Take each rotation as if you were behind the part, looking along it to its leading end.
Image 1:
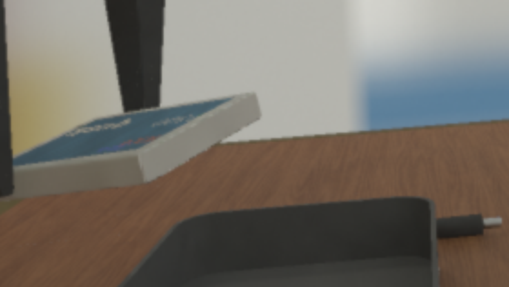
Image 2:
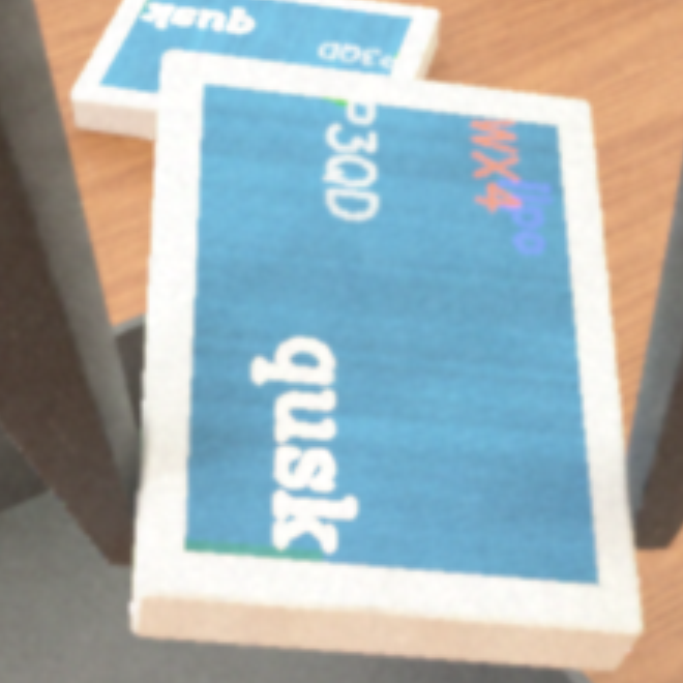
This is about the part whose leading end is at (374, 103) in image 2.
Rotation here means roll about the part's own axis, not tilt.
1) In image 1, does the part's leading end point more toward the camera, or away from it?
toward
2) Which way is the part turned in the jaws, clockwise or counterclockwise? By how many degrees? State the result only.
12° clockwise
